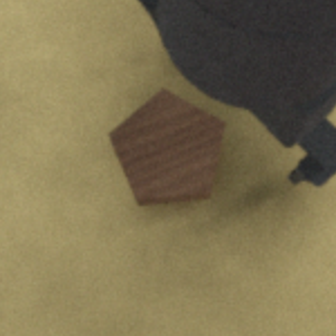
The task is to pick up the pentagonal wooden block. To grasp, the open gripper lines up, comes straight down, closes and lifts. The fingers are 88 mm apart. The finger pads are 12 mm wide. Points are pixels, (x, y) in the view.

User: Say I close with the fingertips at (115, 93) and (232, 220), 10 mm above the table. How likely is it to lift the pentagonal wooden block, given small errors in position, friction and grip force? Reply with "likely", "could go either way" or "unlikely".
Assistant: likely
